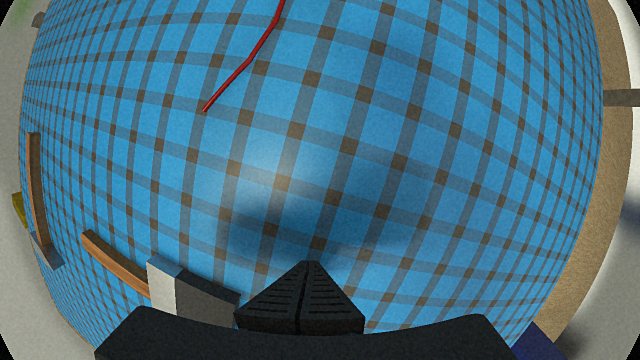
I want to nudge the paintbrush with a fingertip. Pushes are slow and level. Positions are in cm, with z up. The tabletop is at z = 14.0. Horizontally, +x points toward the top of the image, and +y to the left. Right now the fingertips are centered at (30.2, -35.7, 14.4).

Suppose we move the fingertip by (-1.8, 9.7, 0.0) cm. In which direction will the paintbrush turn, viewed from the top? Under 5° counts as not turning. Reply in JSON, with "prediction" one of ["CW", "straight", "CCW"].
{"prediction": "straight"}

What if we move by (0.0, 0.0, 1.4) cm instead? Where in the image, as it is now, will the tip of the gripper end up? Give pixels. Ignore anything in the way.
(308, 284)
